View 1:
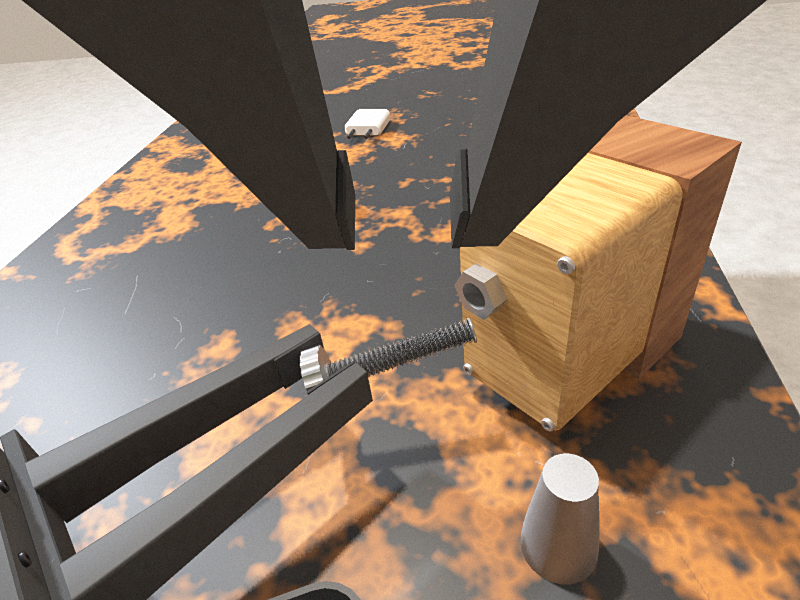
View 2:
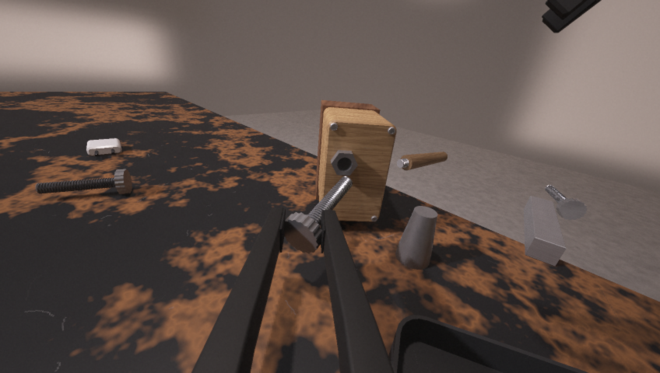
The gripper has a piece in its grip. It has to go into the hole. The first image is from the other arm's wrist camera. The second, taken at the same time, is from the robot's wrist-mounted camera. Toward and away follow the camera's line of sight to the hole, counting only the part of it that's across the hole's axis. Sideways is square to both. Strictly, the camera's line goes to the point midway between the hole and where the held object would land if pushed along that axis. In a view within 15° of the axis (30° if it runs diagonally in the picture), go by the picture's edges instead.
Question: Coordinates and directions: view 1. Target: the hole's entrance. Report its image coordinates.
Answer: (473, 296)

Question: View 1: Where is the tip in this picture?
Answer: (473, 329)

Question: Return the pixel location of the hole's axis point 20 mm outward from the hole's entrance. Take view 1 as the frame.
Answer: (440, 319)

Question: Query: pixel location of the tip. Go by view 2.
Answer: (346, 182)

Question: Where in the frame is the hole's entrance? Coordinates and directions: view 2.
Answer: (344, 164)

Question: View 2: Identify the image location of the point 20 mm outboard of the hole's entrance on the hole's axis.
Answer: (347, 173)

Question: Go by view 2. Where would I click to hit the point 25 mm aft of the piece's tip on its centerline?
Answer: (333, 197)

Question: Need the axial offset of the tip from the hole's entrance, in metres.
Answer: 0.0039

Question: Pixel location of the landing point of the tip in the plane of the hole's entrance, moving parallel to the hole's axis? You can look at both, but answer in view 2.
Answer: (346, 180)

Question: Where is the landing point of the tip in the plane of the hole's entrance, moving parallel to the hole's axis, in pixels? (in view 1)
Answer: (479, 325)

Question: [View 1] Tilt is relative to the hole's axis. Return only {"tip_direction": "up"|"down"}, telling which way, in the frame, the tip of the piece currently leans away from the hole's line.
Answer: {"tip_direction": "down"}

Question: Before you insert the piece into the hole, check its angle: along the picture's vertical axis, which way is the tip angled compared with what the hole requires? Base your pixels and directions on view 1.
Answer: Down

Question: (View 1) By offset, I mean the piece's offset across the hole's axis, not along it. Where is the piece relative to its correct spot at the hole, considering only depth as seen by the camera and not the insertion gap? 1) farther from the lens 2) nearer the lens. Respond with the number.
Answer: 1

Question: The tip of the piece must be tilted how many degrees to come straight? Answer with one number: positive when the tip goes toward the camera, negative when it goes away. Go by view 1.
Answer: -29°

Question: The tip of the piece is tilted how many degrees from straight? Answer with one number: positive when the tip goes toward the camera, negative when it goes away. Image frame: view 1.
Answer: +29°

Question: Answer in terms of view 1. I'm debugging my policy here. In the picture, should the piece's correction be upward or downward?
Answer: Upward
